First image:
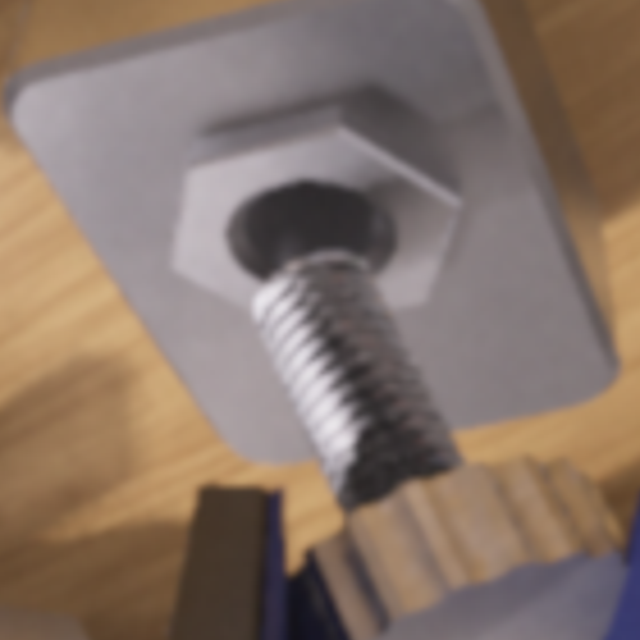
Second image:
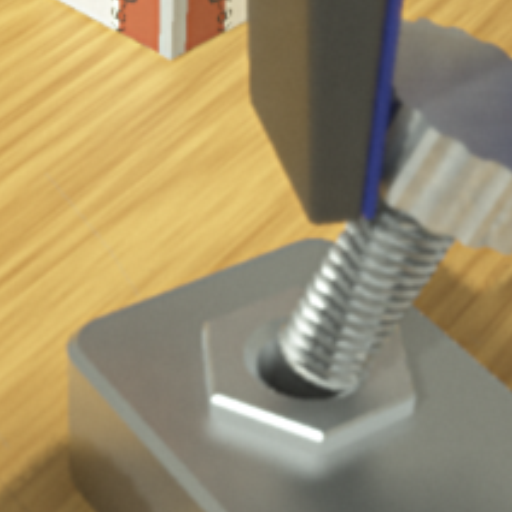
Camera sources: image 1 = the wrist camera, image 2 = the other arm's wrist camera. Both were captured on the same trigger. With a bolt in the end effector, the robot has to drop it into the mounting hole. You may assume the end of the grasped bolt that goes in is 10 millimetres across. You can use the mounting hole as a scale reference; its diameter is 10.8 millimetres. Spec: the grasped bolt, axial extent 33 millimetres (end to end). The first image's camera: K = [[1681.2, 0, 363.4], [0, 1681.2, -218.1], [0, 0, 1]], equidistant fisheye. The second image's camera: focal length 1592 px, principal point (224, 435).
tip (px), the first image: (311, 291)
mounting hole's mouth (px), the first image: (311, 239)
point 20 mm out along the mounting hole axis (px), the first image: (303, 447)
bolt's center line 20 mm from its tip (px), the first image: (408, 497)
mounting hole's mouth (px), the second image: (307, 356)
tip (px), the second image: (319, 356)
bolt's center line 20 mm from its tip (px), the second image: (415, 208)
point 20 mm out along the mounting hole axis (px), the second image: (326, 201)
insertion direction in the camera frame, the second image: [-0.05, 0.71, 0.70]
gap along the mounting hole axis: 3 mm
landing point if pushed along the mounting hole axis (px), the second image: (316, 376)
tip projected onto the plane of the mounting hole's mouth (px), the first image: (312, 265)
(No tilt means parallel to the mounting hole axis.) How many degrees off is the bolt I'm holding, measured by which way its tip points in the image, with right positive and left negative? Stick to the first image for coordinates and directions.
-22°
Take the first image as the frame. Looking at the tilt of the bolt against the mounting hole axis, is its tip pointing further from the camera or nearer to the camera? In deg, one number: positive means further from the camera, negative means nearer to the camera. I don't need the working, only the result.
-3
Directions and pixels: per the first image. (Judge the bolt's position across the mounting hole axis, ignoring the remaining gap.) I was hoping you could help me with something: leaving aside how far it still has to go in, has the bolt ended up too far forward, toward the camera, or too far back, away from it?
back
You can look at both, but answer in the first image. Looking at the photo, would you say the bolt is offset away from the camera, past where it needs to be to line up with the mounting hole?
Yes
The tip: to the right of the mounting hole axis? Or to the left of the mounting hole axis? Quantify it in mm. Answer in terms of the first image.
0 mm
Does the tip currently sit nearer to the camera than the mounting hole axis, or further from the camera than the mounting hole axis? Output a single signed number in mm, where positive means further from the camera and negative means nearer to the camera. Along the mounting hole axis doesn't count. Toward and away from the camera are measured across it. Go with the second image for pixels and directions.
-3
